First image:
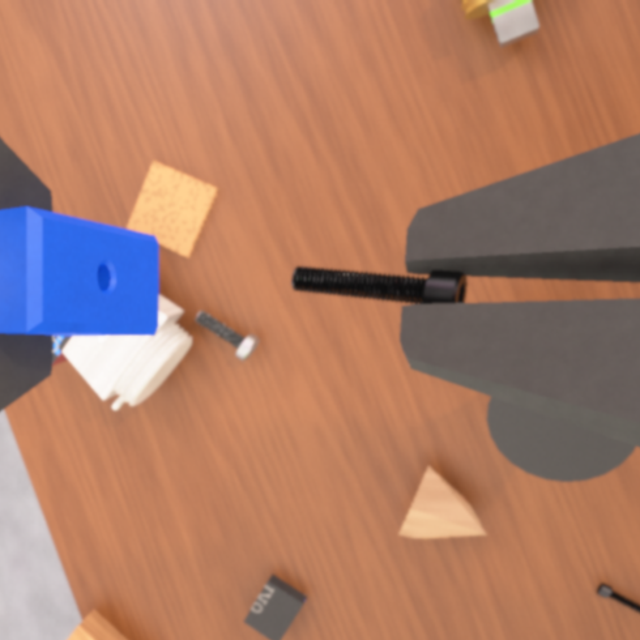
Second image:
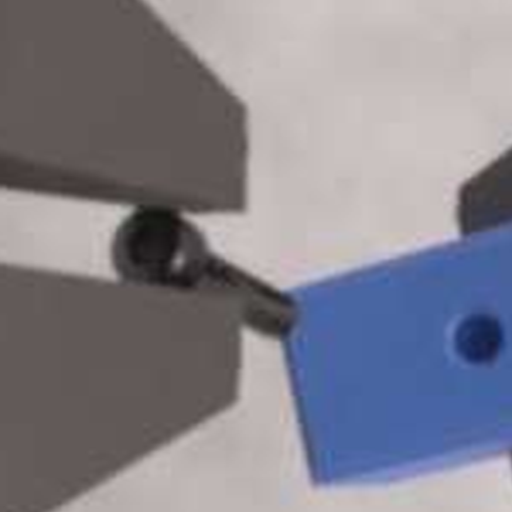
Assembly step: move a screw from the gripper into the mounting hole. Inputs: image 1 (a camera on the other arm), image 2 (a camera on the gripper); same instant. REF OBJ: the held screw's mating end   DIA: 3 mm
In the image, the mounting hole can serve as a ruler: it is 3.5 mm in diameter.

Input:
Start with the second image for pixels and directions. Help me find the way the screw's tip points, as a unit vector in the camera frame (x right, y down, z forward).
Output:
[0.46, 0.17, 0.87]
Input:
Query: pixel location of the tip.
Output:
[278, 317]
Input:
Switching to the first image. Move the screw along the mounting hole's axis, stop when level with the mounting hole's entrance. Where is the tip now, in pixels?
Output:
[123, 287]
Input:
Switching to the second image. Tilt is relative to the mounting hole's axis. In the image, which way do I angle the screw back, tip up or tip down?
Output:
Tip up
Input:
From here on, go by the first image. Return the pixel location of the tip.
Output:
[296, 278]
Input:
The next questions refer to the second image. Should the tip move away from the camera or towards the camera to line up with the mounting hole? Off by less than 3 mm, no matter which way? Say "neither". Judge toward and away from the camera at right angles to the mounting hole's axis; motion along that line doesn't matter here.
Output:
towards
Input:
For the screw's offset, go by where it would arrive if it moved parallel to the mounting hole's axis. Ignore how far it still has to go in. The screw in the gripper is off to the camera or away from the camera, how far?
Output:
Away from the camera, 4 mm.
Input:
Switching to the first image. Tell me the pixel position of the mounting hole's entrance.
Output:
[106, 277]
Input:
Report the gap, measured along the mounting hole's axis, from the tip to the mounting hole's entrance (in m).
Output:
0.023
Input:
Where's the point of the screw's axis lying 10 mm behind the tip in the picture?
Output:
[386, 287]
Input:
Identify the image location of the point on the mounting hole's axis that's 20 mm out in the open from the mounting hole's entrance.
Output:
[255, 267]
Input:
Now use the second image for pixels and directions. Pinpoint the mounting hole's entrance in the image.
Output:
[474, 338]
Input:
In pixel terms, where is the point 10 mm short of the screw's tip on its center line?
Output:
[205, 277]
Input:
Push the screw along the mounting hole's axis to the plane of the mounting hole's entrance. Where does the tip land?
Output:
[418, 337]
